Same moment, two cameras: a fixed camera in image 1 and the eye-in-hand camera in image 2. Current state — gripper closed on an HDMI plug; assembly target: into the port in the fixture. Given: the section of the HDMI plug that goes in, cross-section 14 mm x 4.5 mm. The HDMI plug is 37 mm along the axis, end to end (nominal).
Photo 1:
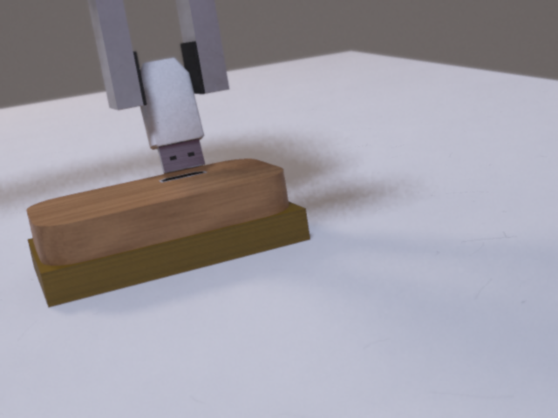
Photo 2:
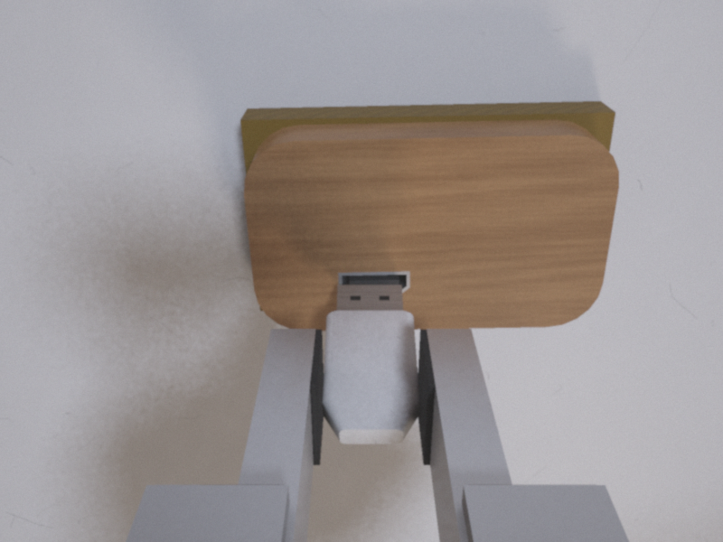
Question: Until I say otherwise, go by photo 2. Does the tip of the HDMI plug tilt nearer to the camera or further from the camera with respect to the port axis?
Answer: nearer

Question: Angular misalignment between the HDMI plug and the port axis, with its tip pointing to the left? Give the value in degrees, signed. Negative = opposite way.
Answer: -1

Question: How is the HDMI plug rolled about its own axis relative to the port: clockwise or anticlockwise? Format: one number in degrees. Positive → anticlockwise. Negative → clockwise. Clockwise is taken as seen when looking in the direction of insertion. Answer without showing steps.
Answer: -1

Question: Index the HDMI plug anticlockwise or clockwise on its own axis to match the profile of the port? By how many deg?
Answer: 1° anticlockwise
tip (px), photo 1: (184, 169)
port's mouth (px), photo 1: (182, 176)
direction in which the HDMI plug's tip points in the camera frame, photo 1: [0.24, 0.97, -0.04]
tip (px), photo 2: (369, 291)
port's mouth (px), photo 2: (374, 284)
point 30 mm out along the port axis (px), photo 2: (377, 363)
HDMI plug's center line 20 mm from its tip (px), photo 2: (370, 362)
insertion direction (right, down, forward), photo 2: [0.00, -0.46, 0.89]
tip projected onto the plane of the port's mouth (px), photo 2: (369, 286)
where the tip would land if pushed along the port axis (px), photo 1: (185, 175)

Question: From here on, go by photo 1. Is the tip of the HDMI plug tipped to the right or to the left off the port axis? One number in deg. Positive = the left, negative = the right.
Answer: -3

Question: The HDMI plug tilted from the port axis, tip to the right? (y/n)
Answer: yes
